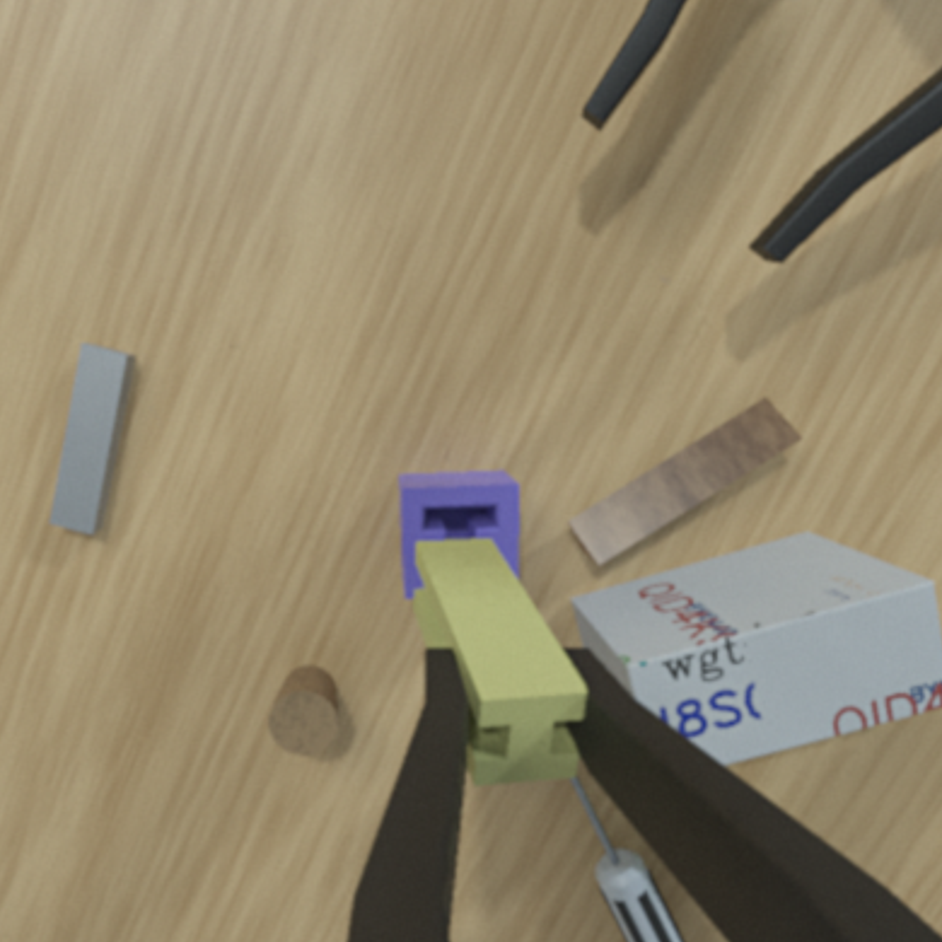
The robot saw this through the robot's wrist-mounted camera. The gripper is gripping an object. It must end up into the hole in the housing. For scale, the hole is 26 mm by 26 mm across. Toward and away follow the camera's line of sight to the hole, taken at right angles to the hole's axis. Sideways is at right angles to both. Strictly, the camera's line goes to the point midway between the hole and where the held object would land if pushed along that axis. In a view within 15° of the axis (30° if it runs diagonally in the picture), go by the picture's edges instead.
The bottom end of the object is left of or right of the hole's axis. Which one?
Left
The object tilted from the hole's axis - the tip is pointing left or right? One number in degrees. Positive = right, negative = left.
-2.0
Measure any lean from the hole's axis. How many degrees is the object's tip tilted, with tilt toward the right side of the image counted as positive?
-2.0°
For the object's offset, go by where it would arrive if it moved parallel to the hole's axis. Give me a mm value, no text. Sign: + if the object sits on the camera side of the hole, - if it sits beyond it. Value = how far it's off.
-3.5
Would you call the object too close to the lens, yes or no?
No
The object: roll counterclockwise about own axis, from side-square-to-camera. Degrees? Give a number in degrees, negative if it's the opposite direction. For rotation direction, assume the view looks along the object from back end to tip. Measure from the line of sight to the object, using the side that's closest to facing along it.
-25.3
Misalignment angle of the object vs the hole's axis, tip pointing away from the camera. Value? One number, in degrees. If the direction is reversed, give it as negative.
-13.8
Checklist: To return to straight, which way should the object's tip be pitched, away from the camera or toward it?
The tip should be pitched 13.8° away from the camera.
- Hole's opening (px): [461, 542]
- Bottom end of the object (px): [451, 573]
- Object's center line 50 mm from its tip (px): [493, 662]
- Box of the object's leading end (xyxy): [413, 538, 490, 607]
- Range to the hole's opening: 25.8 cm
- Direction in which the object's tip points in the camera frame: [-0.13, -0.40, 0.91]
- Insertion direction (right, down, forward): [0.00, -0.20, 0.98]
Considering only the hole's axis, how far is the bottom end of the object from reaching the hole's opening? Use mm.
Can't tell exactly from this far: roughly 6 to 33 mm. A closer look would help.
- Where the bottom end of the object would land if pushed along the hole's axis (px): [446, 559]
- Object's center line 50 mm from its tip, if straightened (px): [472, 629]
